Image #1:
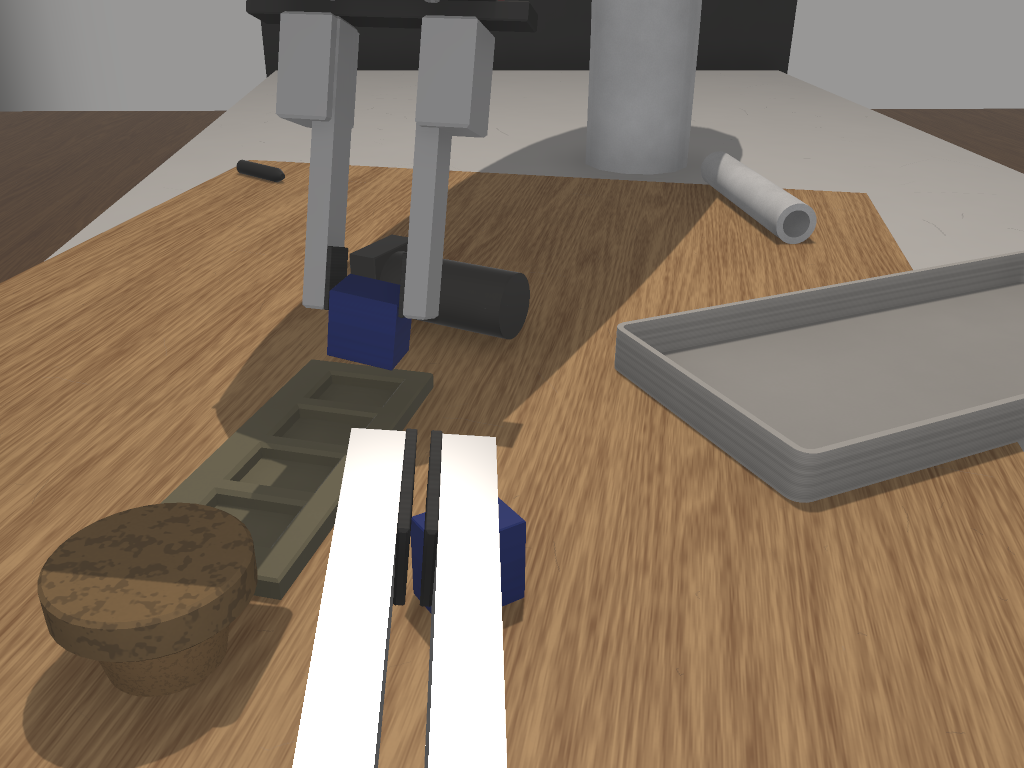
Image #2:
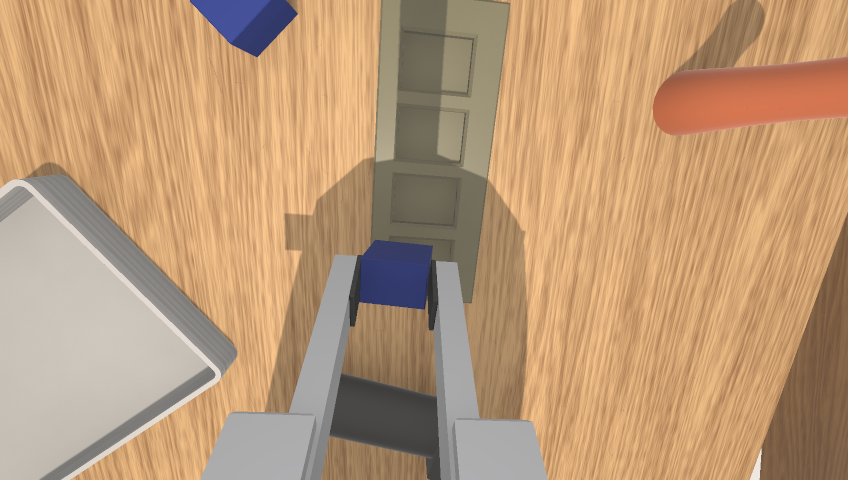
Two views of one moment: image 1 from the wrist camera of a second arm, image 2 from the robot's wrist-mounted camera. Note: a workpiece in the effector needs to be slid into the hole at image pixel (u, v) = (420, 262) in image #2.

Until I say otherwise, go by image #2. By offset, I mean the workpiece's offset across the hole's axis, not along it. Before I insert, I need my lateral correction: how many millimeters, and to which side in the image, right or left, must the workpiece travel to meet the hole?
8 mm, right

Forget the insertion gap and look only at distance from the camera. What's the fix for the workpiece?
Move it away from the camera.

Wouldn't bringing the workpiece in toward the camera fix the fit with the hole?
No

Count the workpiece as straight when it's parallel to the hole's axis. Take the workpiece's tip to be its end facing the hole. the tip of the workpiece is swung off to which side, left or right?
right

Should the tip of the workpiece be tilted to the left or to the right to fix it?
The tip should be tilted to the left.

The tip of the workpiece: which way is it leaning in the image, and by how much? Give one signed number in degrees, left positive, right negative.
-7°
